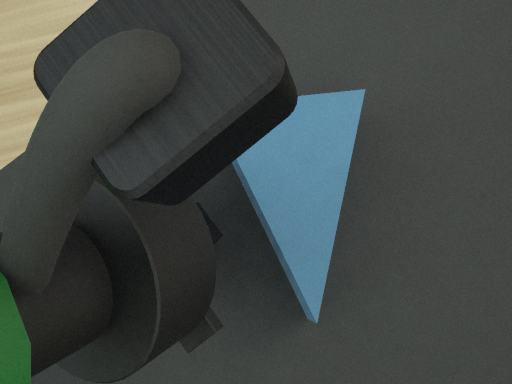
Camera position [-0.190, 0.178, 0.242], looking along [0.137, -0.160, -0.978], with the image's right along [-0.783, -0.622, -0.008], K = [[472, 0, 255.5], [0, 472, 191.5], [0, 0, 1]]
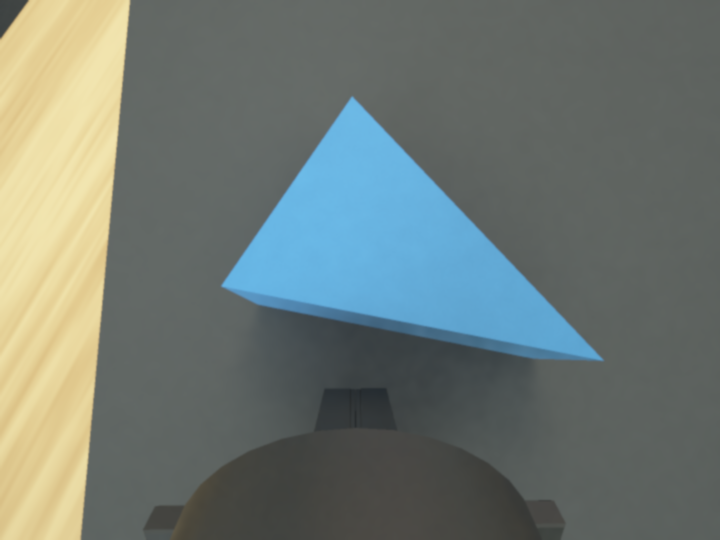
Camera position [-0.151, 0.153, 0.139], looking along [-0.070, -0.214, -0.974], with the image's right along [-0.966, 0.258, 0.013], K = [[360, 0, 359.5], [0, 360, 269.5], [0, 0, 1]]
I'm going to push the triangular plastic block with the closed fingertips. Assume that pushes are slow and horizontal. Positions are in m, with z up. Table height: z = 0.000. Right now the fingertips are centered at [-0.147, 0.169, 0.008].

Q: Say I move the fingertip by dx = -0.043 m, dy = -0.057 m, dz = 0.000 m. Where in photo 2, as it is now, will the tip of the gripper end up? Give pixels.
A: [424, 222]

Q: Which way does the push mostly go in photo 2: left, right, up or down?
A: up

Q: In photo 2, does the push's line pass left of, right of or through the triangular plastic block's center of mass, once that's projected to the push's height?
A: Right of it

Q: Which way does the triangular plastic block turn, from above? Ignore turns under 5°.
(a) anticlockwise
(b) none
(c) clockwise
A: a
